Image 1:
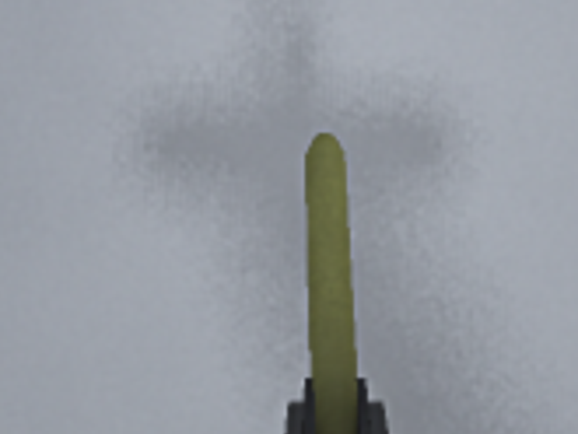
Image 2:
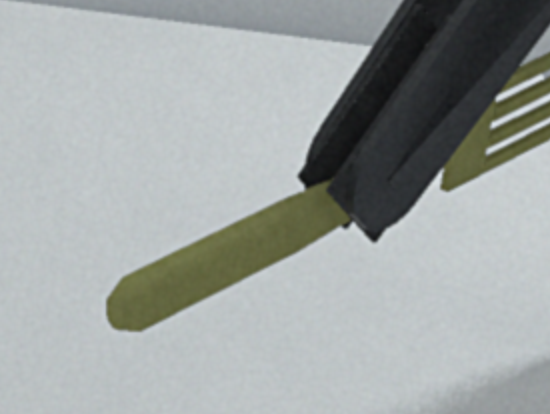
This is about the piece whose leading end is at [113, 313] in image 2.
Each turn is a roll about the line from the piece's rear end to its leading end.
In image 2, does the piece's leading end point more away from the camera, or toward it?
Toward
